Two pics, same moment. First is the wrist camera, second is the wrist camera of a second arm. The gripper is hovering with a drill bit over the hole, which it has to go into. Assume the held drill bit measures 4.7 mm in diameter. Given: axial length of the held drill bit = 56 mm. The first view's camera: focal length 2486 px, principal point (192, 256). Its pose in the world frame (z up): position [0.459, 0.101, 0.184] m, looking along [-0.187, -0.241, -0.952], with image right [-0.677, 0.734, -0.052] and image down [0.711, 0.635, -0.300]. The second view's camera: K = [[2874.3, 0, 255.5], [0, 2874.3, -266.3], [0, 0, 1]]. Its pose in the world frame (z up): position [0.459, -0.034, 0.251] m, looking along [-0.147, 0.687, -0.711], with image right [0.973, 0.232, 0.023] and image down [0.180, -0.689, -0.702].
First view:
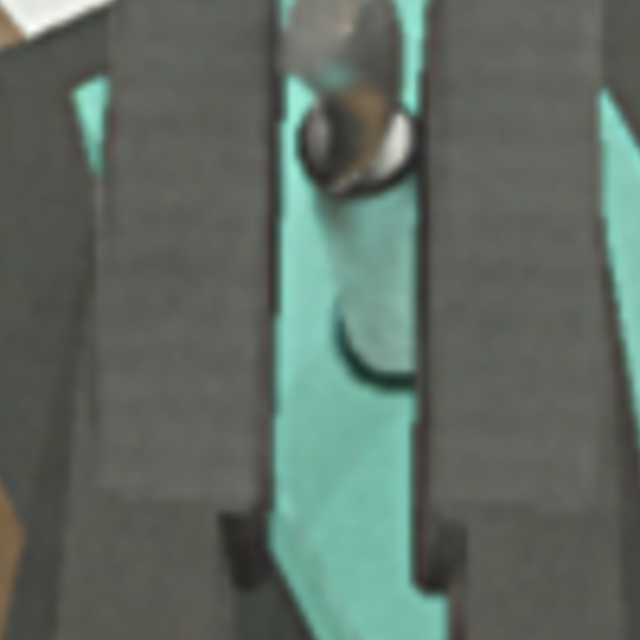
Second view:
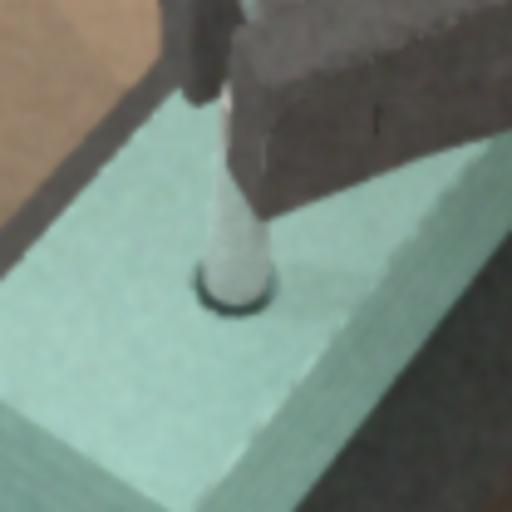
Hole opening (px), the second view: (234, 282)
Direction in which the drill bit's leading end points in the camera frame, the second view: [-0.06, 0.64, 0.76]
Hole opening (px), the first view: (398, 328)
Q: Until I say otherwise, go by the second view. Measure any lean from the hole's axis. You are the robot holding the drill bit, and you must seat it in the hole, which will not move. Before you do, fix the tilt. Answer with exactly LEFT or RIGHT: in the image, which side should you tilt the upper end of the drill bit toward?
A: LEFT
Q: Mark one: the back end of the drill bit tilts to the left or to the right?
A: right
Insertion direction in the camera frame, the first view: [0.05, 0.30, 0.95]
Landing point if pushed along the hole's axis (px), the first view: (398, 328)
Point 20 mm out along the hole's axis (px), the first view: (412, 186)
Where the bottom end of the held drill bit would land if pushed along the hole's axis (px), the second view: (234, 282)
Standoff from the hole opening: 0 mm
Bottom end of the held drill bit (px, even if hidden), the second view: (234, 279)
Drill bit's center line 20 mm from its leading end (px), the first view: (366, 184)
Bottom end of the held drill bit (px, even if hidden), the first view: (398, 326)
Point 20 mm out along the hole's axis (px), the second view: (239, 116)
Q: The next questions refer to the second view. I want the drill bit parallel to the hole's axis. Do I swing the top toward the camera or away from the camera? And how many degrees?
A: 4° away
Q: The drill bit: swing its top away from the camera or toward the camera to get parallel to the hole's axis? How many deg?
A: 4° away
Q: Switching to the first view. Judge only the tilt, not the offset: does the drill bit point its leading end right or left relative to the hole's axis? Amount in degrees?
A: 5° right
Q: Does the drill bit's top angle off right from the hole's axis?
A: No
